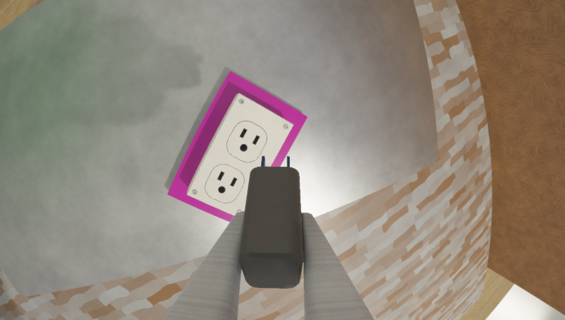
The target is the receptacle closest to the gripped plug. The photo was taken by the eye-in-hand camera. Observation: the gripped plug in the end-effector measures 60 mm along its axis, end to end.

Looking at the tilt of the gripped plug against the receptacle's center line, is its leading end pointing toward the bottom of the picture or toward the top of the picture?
up
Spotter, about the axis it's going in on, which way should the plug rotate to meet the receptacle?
Clockwise
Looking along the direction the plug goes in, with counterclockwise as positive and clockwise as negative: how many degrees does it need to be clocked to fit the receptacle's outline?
-34°
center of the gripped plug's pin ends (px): (276, 167)
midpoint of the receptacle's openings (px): (246, 141)
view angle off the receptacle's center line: 12°
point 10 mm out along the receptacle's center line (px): (248, 143)
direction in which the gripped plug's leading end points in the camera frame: [0.01, -0.66, 0.75]
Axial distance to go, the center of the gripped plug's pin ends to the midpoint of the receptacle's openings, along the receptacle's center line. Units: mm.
Hard to tell from nearly end-on: about 69 to 92 mm. A look from the side would help.
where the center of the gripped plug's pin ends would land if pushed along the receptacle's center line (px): (249, 143)
